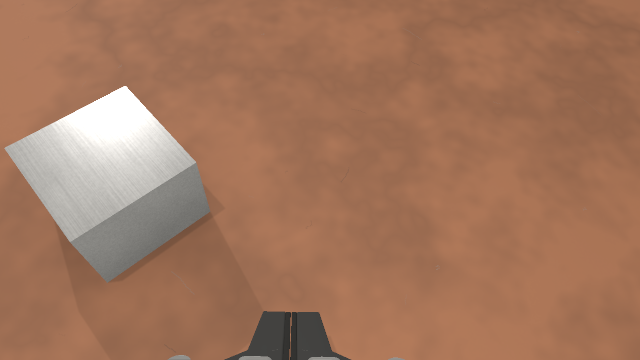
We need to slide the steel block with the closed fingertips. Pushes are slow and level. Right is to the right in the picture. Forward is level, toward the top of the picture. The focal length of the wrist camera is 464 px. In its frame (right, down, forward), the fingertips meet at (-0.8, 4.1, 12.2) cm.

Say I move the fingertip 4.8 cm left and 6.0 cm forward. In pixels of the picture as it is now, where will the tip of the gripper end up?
(151, 146)

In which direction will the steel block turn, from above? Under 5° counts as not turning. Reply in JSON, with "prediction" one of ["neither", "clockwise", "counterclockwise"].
{"prediction": "counterclockwise"}
